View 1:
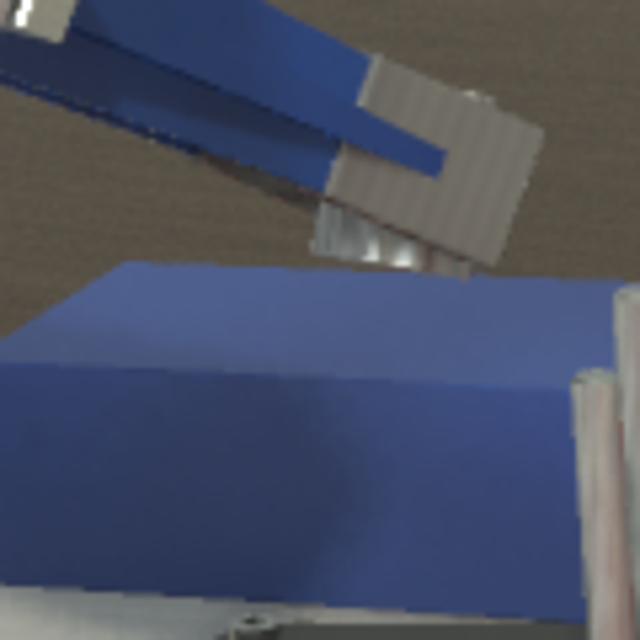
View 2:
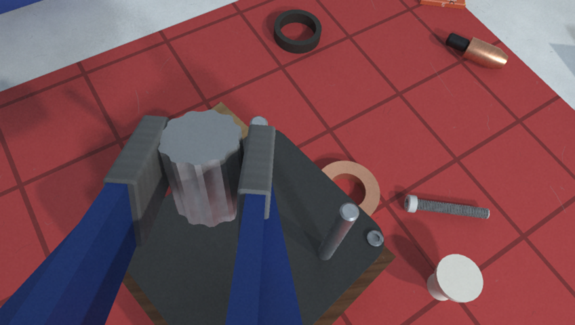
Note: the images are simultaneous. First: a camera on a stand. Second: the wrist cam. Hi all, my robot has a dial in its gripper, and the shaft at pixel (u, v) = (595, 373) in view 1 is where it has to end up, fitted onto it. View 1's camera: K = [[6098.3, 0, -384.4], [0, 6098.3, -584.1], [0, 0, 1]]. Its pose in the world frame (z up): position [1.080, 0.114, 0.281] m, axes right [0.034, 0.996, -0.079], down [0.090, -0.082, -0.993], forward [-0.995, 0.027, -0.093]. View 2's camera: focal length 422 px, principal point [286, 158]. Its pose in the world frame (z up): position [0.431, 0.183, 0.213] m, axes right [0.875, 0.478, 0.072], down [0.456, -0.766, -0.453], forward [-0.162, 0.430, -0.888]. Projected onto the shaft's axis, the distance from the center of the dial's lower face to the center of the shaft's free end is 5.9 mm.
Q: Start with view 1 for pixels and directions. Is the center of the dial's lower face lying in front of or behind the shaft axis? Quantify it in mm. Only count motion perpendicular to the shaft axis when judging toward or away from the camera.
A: 28.7 mm behind
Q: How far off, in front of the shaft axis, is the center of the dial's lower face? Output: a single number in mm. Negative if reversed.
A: -28.7
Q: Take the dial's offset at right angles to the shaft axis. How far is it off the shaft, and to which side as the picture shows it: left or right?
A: 21.7 mm to the left
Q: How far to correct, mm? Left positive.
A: -21.7 mm
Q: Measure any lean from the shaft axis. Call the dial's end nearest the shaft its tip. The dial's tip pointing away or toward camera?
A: toward
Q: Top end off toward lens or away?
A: away
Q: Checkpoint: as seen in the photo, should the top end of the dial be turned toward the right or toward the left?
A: left
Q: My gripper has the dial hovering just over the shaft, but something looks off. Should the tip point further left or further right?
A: Further right.
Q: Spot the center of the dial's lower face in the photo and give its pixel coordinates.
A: [390, 266]
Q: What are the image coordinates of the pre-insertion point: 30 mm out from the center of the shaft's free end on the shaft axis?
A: [577, 102]
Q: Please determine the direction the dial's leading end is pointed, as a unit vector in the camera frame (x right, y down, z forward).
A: [-0.16, 0.98, -0.14]
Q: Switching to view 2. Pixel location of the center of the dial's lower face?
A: [212, 197]
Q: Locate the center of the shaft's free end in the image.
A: [349, 210]
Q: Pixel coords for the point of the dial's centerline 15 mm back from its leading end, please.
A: [203, 154]
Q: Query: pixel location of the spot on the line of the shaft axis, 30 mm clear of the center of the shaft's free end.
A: [379, 160]
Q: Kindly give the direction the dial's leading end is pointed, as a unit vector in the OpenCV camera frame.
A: [0.01, 0.71, 0.70]
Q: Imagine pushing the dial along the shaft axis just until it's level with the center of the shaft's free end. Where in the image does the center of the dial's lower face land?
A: [214, 205]
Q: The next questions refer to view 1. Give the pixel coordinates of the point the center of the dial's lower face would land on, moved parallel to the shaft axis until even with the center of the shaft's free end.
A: [393, 317]
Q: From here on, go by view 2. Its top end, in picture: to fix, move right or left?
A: right
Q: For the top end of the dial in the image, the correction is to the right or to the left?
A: right
